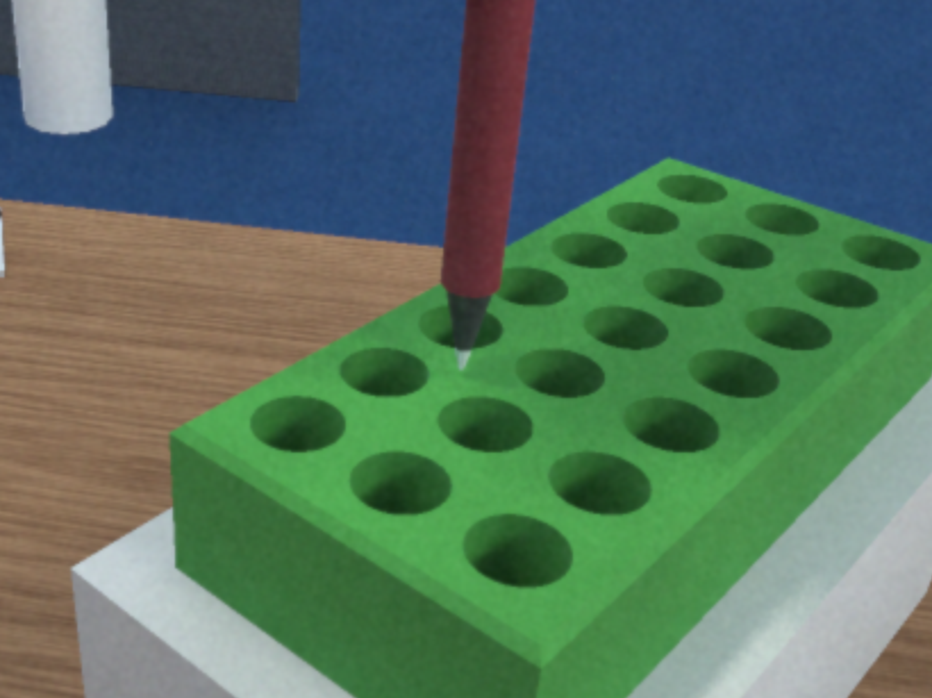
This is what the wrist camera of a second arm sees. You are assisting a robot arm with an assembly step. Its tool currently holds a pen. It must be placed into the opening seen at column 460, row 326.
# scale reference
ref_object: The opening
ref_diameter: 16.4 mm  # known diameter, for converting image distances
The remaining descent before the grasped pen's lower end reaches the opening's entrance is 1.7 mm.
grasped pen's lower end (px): (461, 367)
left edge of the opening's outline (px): (418, 322)
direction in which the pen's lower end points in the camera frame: [-0.02, 0.84, 0.54]
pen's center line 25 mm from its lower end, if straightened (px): (474, 244)
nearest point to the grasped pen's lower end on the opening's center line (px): (461, 318)
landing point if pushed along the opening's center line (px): (460, 375)

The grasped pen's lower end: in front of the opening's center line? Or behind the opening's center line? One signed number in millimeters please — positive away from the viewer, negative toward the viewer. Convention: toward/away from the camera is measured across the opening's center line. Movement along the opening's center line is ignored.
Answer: -17.4

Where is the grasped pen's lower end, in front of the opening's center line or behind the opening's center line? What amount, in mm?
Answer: 17.4 mm in front
